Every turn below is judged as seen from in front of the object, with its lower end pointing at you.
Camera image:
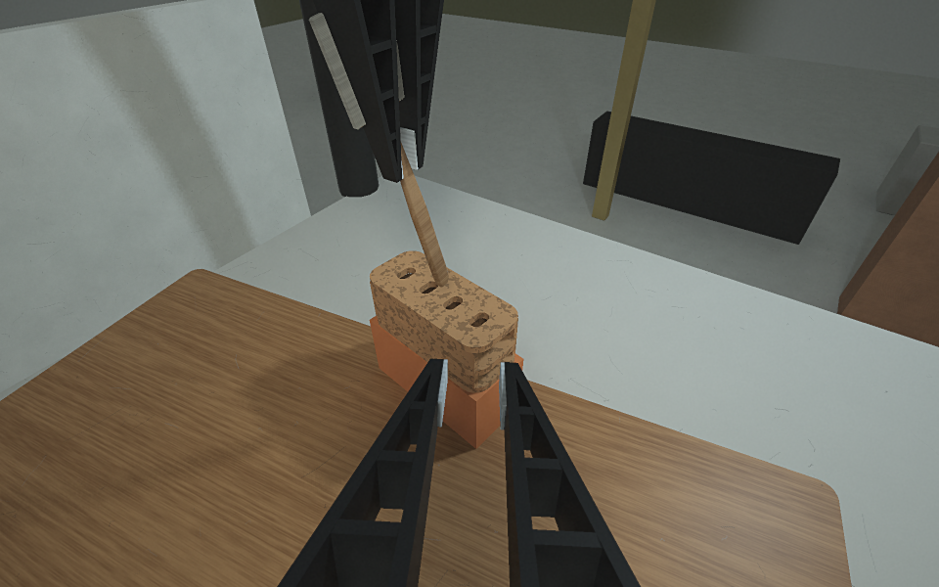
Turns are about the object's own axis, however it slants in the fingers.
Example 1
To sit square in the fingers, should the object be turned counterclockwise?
no
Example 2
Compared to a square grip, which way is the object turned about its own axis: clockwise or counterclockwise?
counterclockwise
